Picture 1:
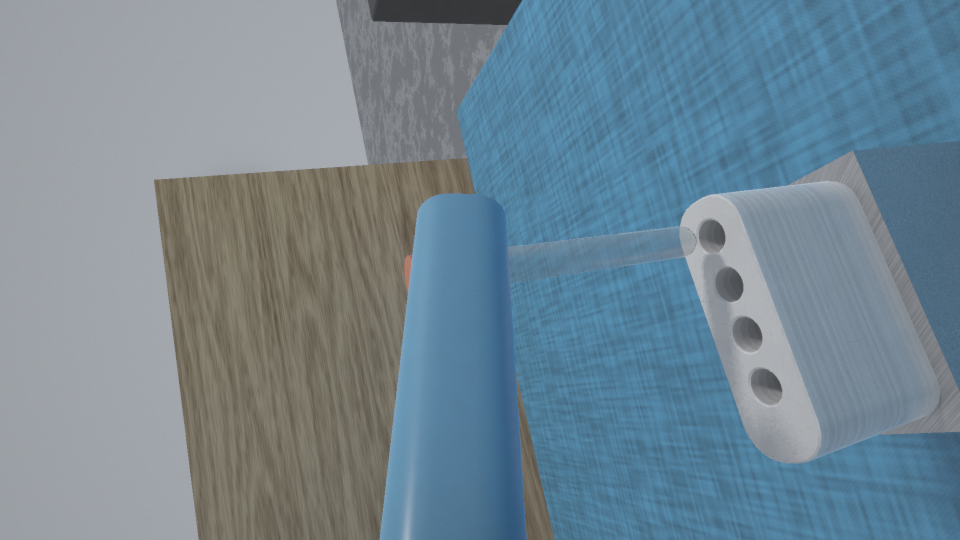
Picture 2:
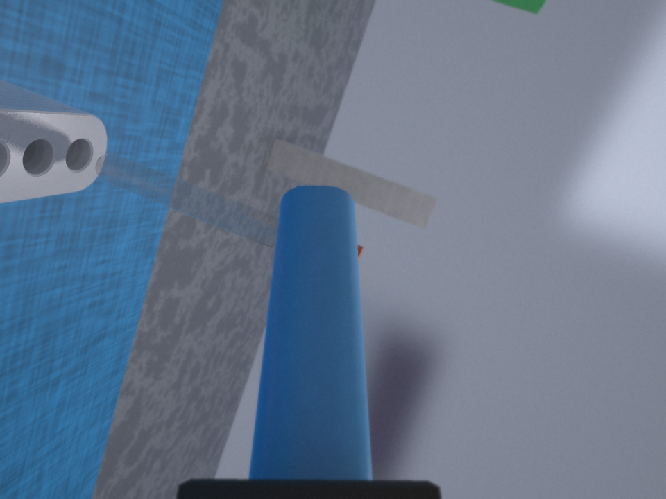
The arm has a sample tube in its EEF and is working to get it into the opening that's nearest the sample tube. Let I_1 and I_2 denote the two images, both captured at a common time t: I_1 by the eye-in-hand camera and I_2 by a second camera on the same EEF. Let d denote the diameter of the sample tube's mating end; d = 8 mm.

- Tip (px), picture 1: (691, 240)
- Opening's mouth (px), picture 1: (710, 237)
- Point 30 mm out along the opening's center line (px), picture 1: (615, 251)
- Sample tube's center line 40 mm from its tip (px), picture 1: (556, 258)
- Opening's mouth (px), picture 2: (79, 155)
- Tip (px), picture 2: (99, 163)
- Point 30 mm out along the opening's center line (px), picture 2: (176, 193)
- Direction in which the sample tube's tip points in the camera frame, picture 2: [-0.92, -0.36, 0.12]
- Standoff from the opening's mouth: 6.3 mm
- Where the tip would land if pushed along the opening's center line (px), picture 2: (79, 155)
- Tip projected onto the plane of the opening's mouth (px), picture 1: (710, 237)
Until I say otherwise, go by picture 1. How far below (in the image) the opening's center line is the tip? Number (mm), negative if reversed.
0.1
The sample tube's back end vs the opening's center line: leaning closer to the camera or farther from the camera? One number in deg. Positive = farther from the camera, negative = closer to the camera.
0.2
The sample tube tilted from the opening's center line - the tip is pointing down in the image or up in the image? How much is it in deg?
Down, 0.9 degrees
